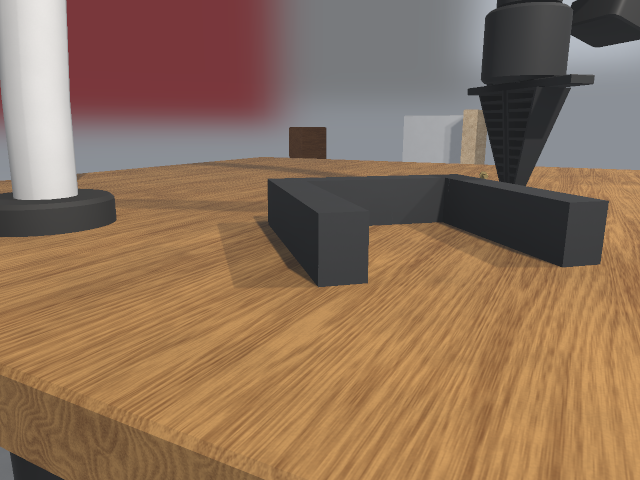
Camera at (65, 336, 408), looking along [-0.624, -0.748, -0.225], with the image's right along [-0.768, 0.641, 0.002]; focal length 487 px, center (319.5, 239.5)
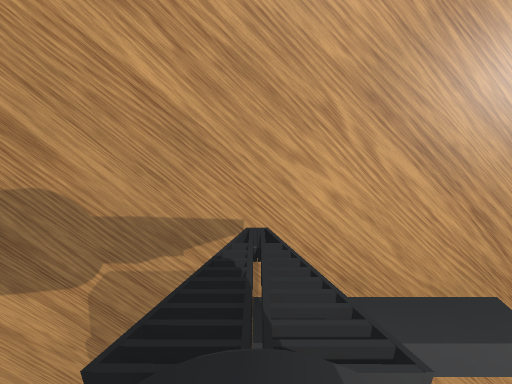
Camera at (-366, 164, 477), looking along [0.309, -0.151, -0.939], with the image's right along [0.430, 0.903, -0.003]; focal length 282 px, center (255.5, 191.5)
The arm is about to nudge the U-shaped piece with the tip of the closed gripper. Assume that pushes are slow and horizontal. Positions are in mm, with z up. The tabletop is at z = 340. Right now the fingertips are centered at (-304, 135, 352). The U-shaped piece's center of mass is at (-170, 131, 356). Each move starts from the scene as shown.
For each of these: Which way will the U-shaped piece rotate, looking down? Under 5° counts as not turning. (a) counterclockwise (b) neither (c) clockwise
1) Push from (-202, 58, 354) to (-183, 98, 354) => b
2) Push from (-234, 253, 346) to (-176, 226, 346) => c
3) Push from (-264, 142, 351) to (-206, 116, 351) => a
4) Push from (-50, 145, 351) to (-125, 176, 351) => a
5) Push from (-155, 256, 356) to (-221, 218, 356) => a
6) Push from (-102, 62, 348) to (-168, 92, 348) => c
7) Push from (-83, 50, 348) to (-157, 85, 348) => c
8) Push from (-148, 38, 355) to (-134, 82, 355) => a
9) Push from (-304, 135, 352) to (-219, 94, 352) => a
